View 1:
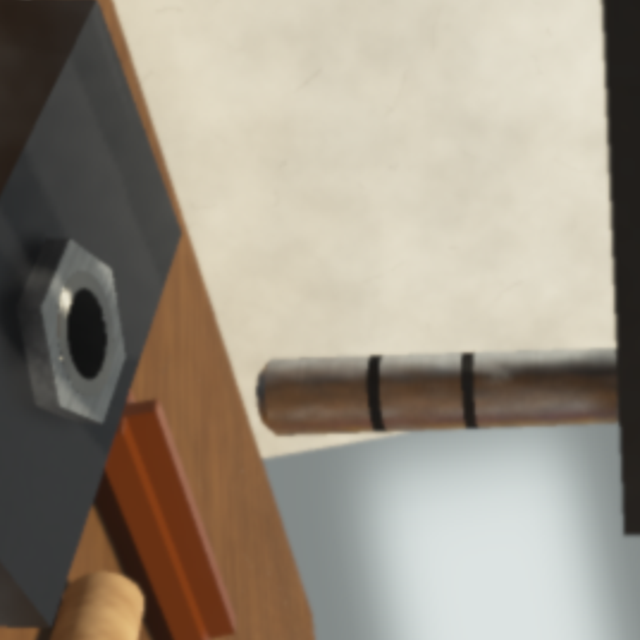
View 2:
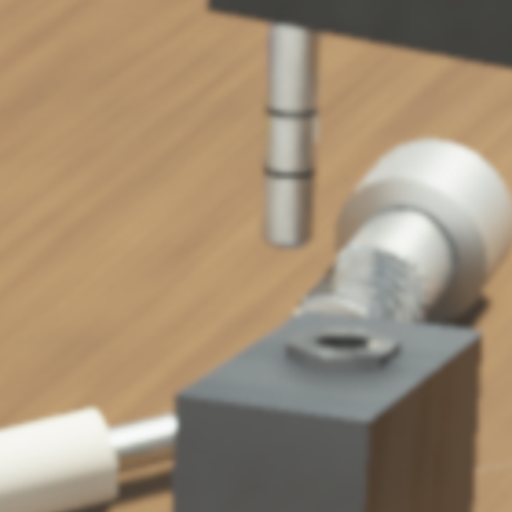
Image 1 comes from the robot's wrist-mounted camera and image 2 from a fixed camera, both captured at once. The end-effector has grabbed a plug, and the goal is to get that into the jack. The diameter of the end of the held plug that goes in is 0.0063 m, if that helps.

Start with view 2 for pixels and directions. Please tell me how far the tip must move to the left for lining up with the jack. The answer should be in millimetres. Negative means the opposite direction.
-7.2

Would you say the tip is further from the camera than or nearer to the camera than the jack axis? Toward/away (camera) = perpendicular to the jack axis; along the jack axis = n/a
Further

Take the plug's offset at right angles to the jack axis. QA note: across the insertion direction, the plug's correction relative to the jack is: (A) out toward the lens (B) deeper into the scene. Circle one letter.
A

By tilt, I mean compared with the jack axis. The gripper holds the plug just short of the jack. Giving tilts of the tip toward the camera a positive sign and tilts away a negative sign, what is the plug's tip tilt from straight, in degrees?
-3°

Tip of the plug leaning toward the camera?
No
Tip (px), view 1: [263, 397]
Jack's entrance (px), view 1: [86, 334]
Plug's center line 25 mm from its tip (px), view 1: [567, 387]
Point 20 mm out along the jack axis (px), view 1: [351, 339]
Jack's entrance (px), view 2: [342, 342]
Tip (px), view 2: [287, 244]
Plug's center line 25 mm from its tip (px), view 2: [294, 43]
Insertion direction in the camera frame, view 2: [-0.02, 0.96, 0.29]
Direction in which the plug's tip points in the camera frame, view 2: [-0.02, 0.94, 0.35]
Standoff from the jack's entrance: 11.6 mm
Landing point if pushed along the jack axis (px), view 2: [284, 335]
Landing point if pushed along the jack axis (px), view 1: [120, 395]
